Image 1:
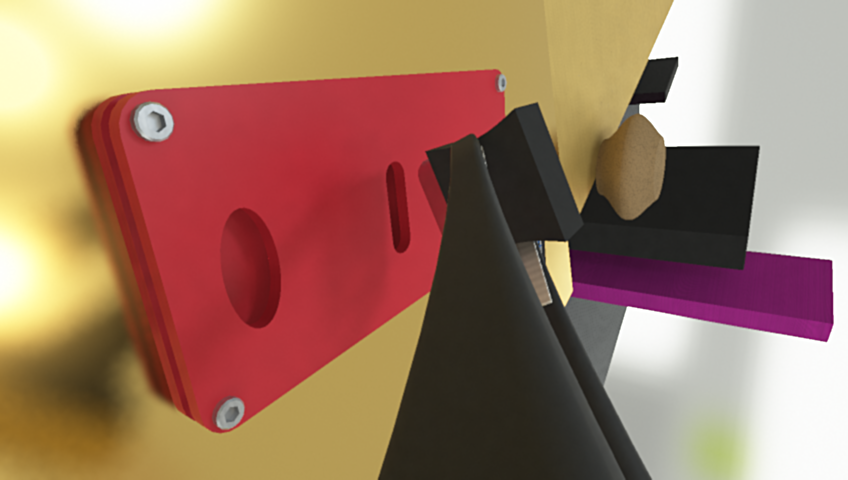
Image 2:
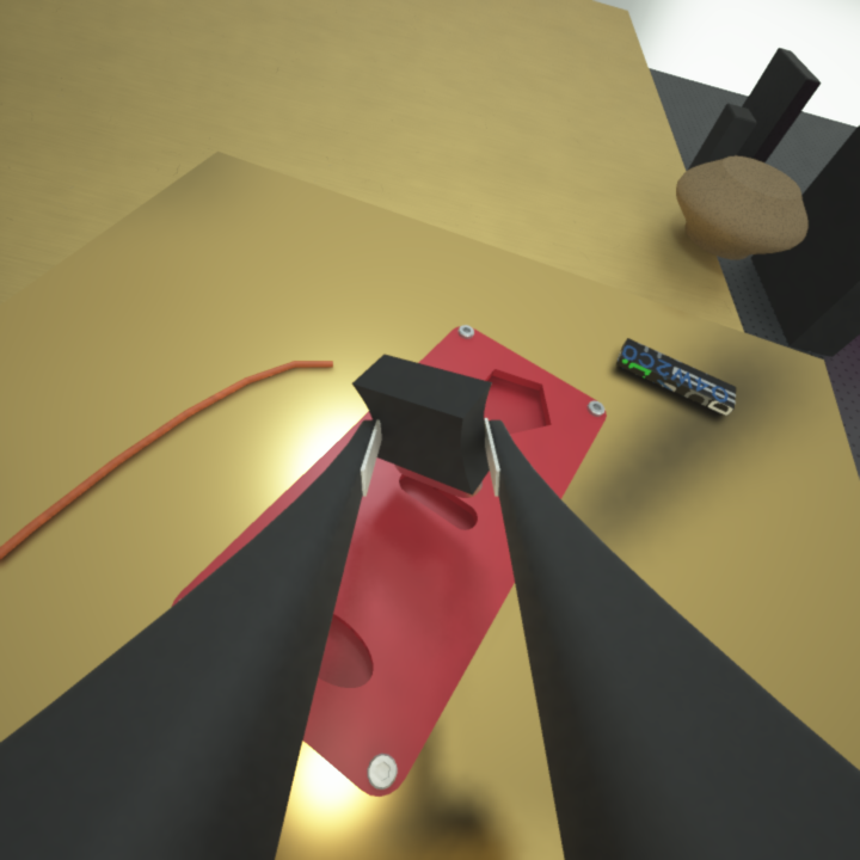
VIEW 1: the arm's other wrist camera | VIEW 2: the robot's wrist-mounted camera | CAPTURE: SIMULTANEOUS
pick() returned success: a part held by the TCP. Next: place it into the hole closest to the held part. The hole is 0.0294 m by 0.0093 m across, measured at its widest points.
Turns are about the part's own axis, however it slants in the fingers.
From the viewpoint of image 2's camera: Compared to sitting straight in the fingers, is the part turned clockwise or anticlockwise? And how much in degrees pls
clockwise, 32°

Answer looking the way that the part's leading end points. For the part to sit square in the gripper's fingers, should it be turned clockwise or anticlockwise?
anticlockwise

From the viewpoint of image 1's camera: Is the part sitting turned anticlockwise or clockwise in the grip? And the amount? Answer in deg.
clockwise, 32°

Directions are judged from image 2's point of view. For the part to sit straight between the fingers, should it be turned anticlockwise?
yes
